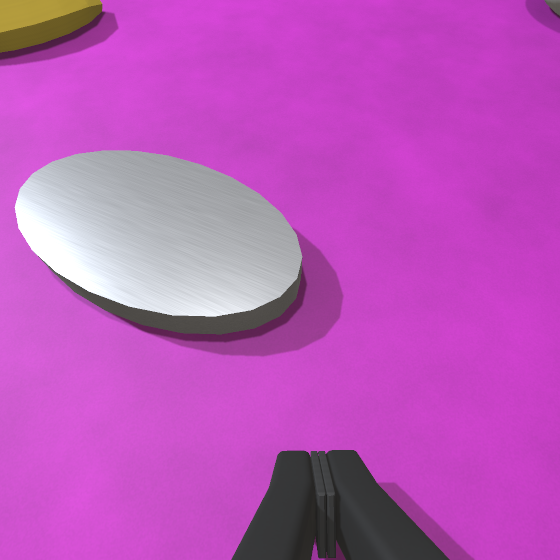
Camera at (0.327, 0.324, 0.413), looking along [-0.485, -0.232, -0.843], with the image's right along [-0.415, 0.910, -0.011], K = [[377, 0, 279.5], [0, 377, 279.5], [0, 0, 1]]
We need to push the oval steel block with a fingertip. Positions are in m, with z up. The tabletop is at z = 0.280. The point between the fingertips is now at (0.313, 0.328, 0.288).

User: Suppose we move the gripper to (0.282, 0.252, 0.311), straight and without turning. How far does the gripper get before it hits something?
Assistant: All the way

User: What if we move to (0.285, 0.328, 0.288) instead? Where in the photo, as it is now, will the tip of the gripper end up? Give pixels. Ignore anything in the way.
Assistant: (349, 390)

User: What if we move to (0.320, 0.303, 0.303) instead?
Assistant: (224, 453)

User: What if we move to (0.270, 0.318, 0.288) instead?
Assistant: (336, 340)
